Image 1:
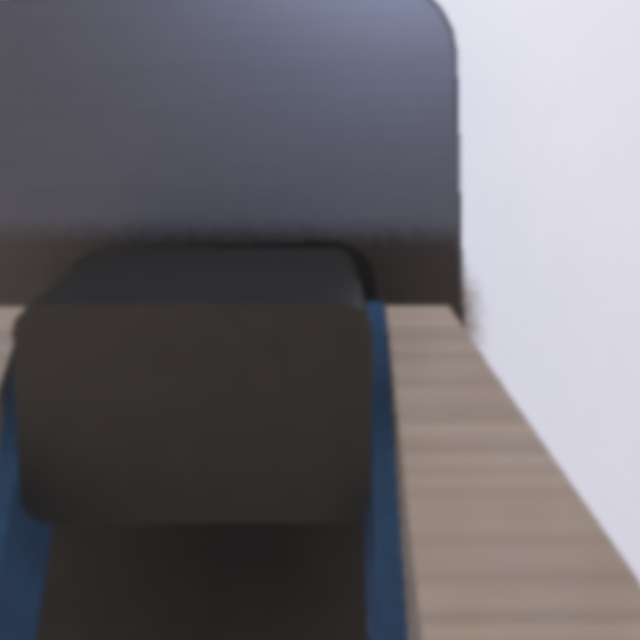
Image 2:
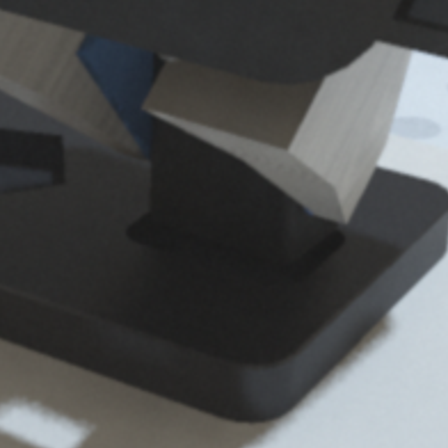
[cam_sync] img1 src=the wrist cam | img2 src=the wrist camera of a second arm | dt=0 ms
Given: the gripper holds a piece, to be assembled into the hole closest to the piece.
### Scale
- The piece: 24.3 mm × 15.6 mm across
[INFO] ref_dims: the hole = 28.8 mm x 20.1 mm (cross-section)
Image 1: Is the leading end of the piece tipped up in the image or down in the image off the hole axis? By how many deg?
0°
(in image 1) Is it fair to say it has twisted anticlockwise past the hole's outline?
No
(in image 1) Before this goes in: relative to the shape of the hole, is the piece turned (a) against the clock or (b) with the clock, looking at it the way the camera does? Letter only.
b
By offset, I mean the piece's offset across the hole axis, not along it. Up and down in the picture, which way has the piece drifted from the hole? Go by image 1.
Up
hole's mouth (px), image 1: [223, 352]
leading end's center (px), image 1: [220, 331]
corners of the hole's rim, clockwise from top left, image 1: [59, 253], [374, 237], [382, 448], [77, 463]
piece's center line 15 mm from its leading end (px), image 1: [207, 374]
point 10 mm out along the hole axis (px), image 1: [215, 380]
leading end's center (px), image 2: [243, 221]
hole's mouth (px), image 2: [235, 235]
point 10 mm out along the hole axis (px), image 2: [239, 171]
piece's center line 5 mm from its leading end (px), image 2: [245, 189]
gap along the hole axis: 1.3 mm
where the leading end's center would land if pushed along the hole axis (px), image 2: [242, 228]
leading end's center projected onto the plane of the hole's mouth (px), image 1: [221, 328]
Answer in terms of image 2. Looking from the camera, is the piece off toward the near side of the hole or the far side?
Far side
